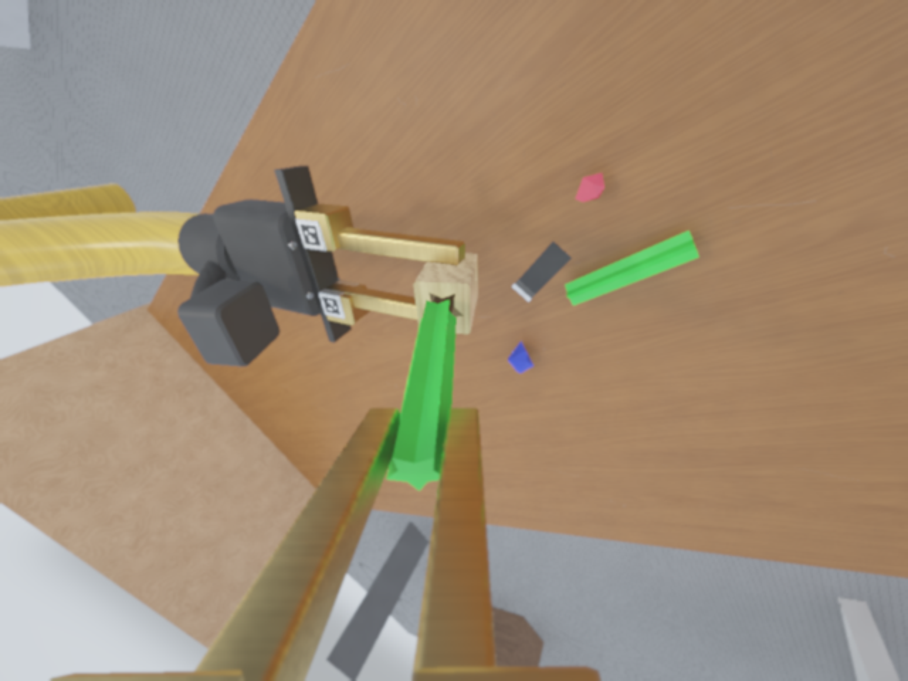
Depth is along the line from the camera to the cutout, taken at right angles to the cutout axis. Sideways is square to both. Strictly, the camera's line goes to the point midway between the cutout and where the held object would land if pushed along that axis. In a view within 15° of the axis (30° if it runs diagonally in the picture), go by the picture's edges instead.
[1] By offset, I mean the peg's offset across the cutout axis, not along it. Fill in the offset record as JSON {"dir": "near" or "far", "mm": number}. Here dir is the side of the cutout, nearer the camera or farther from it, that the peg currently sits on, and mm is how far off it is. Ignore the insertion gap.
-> {"dir": "far", "mm": 2.6}
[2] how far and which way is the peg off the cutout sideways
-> 1.4 mm left
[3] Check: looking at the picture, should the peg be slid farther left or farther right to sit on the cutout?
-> Farther right
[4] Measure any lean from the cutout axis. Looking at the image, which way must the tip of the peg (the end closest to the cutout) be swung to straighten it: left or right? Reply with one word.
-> right
